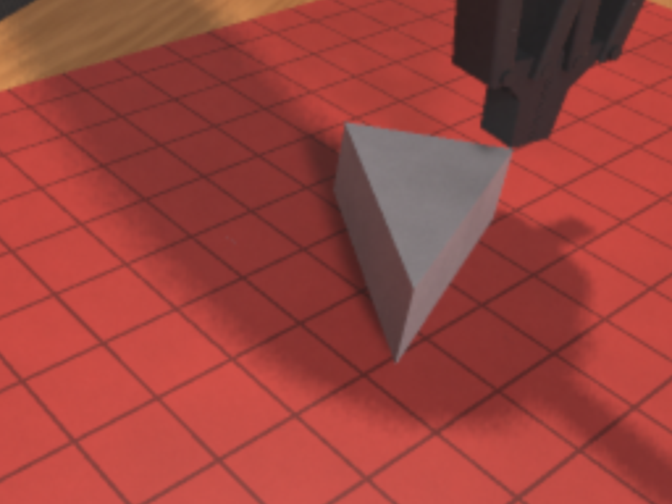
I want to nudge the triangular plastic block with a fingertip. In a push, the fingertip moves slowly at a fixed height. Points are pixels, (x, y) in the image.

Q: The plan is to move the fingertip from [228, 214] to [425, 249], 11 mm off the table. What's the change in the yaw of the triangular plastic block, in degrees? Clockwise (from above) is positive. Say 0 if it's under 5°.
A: -24

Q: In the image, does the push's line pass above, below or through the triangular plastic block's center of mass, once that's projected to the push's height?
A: Below it
